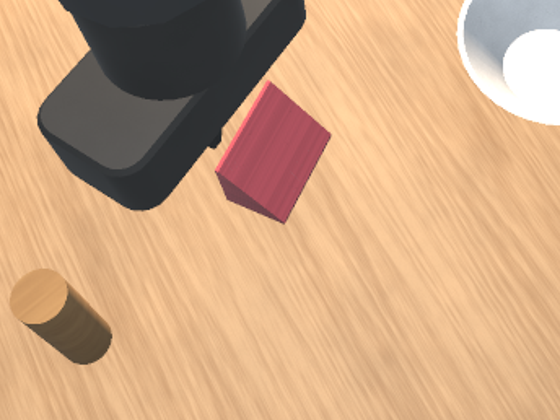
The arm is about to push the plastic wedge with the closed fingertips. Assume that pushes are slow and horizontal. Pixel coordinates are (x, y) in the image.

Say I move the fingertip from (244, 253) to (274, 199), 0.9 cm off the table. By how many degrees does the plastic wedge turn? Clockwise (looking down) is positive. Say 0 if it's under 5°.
-8
